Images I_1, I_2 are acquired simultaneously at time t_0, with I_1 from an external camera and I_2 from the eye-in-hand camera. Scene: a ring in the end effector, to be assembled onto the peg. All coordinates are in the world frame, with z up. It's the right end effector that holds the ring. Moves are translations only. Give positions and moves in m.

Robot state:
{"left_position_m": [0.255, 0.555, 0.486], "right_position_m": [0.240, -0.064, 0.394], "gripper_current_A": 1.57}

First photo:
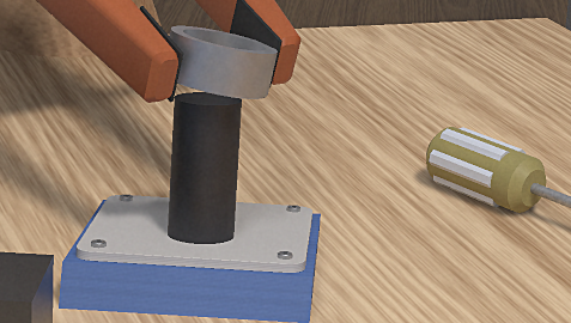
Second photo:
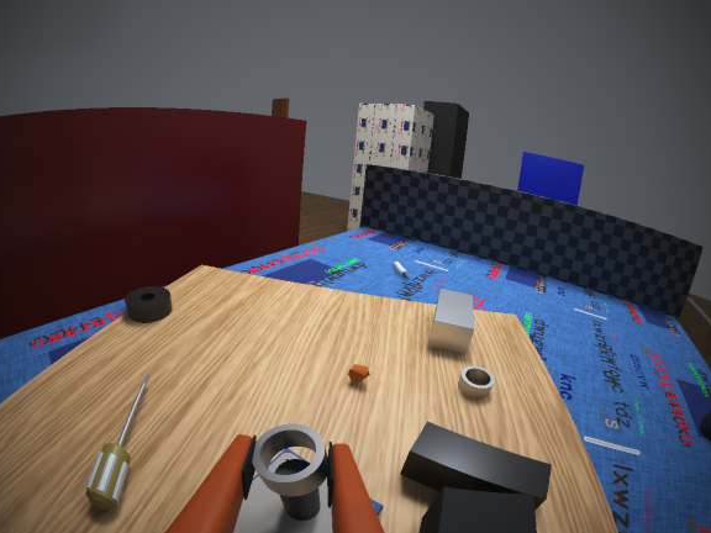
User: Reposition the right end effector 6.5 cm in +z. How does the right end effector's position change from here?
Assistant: [0.000, 0.000, 0.065]
